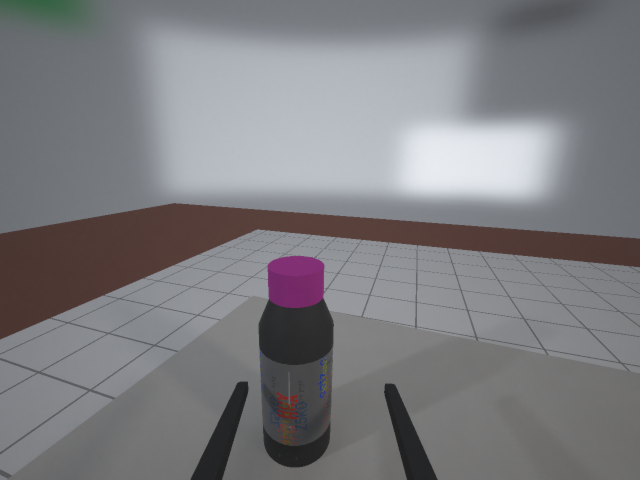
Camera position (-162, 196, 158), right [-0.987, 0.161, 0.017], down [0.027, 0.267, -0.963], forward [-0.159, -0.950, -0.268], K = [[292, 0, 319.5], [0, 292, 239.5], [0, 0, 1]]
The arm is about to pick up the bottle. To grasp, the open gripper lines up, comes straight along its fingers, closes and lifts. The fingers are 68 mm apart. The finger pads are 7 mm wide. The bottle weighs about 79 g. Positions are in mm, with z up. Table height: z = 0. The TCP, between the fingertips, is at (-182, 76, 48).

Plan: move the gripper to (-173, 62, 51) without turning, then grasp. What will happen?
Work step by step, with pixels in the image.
Open fingertips: (232, 362) and (358, 364)
Their height above the table: 51 mm
Way in: clear.
The fingers overlap it by 17 mm from their tips.
Width at the pads: 38 mm
Once gripped, the pads press on it about 10° from head-on.
Weight: about 79 g
Center of mass: (296, 365)
The pads can hold that.
Answer: It's held firmly, and lifts cleanly.

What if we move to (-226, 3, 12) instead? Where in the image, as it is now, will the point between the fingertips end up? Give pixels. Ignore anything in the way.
(356, 349)

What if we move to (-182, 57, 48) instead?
(311, 360)
